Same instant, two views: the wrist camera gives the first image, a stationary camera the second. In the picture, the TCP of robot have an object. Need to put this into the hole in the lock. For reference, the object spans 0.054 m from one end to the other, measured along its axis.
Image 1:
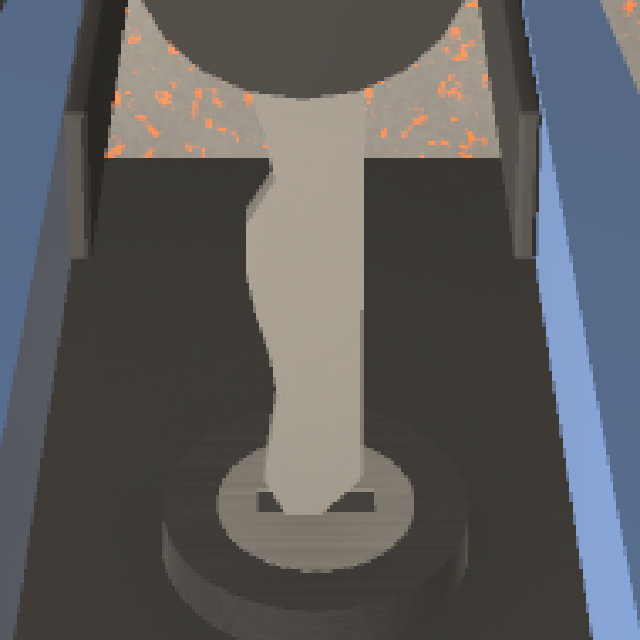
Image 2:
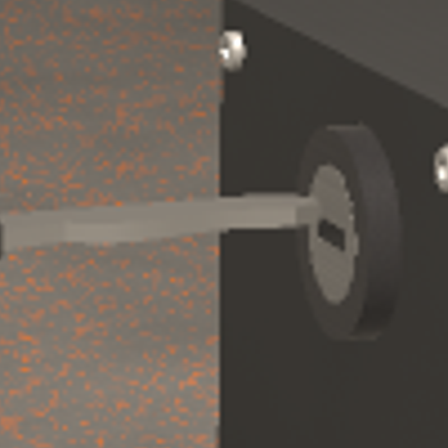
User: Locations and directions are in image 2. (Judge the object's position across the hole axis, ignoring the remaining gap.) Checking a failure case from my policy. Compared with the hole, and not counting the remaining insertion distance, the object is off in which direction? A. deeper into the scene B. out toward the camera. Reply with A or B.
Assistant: B

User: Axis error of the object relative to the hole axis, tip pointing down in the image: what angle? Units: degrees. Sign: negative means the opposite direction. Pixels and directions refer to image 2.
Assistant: 0.0

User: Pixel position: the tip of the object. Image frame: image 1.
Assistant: [303, 505]

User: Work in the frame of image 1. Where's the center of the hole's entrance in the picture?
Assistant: [316, 501]

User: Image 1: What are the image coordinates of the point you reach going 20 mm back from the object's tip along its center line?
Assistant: [303, 256]

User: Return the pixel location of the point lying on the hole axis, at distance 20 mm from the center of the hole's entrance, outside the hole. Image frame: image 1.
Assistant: [316, 258]

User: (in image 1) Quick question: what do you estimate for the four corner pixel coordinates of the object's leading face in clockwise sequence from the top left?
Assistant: [286, 495], [320, 495], [320, 514], [285, 514]

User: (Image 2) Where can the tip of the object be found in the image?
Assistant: [315, 209]

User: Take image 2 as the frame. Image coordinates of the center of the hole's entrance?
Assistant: [331, 233]

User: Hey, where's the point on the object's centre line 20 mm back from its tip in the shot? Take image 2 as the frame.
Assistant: [123, 223]

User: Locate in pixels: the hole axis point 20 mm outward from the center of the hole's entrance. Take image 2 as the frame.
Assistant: [140, 248]

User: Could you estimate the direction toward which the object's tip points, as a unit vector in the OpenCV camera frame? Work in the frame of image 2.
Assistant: [0.92, -0.03, 0.39]

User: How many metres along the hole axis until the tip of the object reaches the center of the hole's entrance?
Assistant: 0.0020 m

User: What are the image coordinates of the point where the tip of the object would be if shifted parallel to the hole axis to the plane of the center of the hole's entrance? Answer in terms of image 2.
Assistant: [334, 207]

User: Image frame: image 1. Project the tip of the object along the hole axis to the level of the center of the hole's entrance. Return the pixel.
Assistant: [303, 529]
